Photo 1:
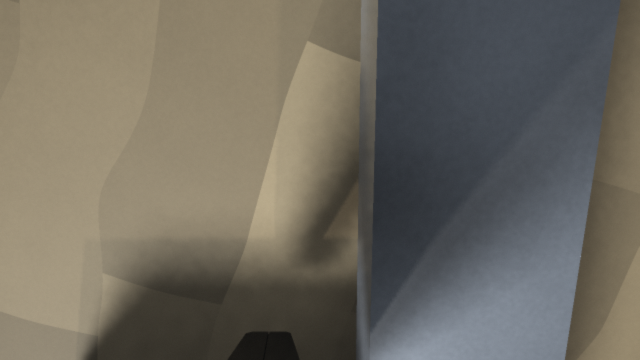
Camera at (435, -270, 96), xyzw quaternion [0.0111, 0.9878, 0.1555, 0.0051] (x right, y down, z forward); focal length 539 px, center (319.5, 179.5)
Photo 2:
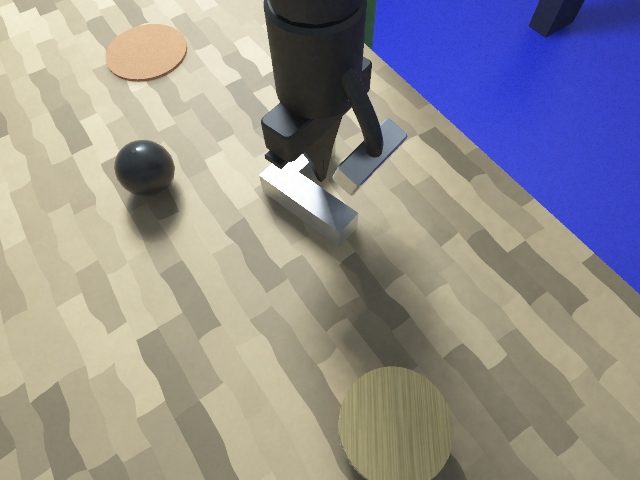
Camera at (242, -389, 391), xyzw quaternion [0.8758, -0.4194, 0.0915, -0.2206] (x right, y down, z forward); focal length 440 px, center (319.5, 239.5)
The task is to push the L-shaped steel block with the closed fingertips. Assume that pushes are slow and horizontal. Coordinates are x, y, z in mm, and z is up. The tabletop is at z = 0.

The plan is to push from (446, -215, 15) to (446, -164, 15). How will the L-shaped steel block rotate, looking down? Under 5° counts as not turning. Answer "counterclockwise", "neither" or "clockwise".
counterclockwise
